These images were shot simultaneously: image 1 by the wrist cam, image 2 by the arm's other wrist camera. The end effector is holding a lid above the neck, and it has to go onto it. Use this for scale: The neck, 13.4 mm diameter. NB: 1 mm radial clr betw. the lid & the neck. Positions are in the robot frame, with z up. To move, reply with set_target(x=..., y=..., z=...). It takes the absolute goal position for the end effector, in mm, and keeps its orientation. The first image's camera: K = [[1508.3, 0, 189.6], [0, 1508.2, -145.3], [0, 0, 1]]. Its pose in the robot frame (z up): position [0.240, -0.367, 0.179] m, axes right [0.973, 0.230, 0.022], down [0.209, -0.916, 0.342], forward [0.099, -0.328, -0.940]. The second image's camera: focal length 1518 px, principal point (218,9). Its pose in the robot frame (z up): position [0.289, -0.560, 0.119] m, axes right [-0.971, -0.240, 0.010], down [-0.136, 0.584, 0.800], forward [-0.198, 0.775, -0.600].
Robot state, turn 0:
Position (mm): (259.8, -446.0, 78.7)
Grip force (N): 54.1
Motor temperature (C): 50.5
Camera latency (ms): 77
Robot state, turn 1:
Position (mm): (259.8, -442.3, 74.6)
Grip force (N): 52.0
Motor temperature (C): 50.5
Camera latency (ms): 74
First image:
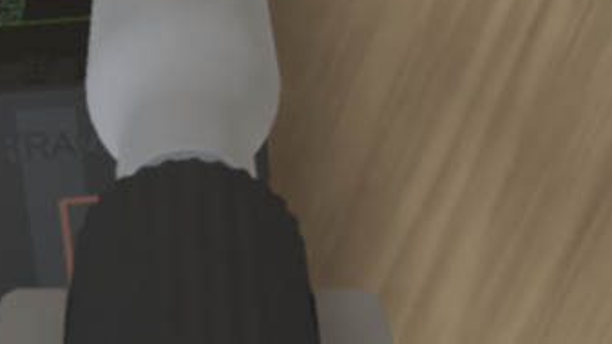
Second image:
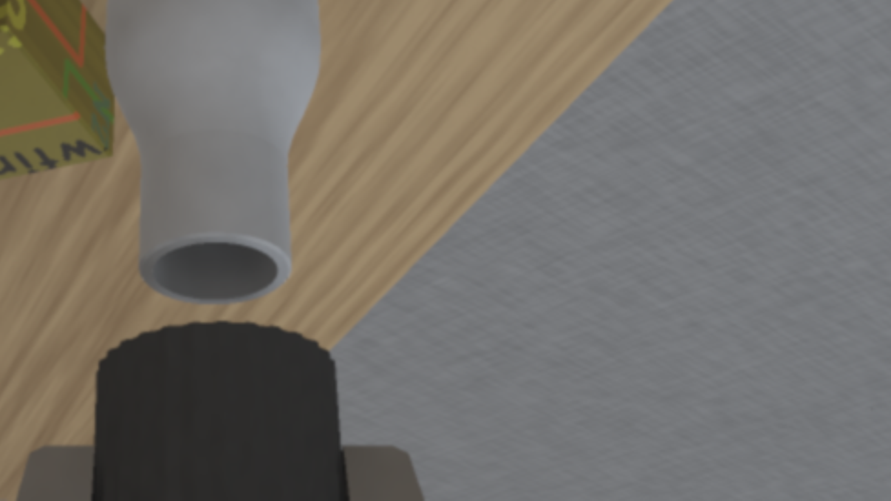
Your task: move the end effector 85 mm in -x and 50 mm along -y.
set_target(x=174.8, y=-492.3, z=74.6)

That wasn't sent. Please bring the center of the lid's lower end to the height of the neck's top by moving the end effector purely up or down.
set_target(x=259.8, y=-442.3, z=65.7)
